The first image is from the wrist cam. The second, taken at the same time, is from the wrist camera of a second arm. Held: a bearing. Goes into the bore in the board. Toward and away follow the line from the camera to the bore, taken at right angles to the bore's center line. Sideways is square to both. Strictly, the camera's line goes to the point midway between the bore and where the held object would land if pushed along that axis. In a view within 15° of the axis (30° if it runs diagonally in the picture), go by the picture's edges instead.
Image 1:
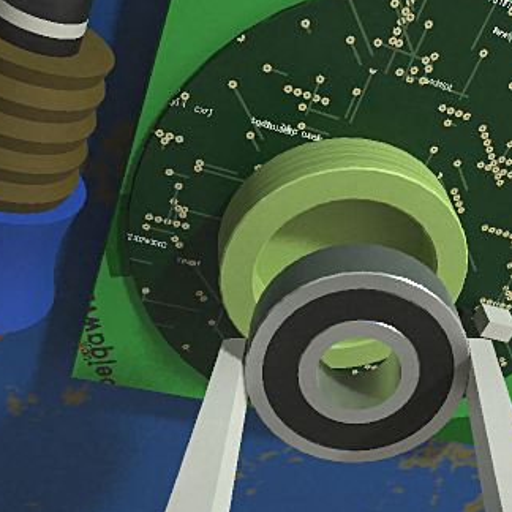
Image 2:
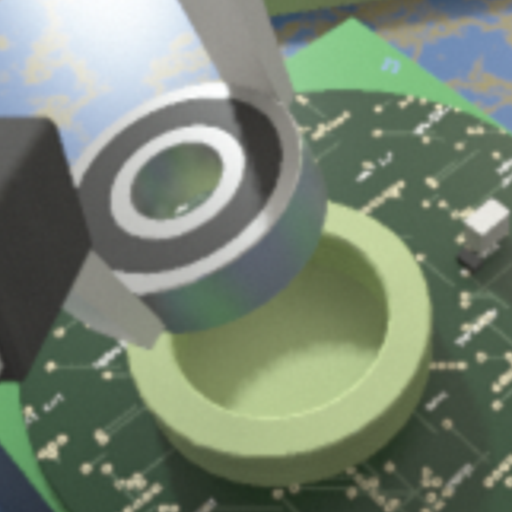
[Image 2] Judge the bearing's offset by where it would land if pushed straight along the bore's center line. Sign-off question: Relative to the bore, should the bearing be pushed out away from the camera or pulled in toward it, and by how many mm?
In toward the camera, 3 mm
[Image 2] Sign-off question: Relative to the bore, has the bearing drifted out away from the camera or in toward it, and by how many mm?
Out away from the camera, 3 mm
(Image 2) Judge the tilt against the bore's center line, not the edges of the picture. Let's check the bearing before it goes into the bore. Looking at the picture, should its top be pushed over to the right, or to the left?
Right
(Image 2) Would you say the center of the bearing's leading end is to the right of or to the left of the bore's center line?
left
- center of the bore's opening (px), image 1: [346, 279]
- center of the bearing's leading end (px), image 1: [354, 340]
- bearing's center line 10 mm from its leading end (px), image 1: [358, 369]
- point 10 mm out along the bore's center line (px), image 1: [353, 308]
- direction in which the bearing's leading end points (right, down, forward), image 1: [-0.06, -0.47, 0.88]
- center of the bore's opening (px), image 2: [280, 315]
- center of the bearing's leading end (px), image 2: [210, 225]
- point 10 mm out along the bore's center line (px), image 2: [272, 286]
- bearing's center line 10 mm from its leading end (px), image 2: [181, 186]
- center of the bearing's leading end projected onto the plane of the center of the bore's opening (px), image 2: [241, 314]
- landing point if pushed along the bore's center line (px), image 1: [335, 254]
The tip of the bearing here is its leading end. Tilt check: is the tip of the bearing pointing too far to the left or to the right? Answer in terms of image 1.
right
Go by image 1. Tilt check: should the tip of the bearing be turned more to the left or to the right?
left
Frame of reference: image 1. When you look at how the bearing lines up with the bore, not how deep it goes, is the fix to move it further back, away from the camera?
Yes
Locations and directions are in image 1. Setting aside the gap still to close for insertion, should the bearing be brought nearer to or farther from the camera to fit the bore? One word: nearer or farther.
farther
